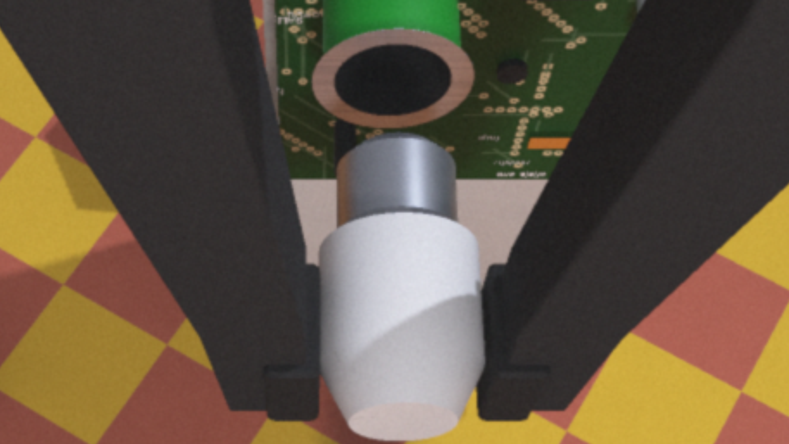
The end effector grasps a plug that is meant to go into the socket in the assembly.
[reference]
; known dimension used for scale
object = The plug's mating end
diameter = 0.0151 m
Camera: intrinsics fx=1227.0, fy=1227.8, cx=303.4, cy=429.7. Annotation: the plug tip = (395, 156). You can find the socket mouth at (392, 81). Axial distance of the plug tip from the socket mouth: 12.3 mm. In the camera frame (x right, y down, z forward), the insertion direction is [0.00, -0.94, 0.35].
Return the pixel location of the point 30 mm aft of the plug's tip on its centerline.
(401, 372)
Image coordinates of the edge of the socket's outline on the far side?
(393, 115)
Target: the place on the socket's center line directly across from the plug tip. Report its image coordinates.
(395, 161)
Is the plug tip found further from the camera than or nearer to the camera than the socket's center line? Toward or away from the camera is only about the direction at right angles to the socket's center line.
nearer
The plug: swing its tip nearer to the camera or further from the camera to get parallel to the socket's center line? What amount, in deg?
0°
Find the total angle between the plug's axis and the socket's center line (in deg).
0°
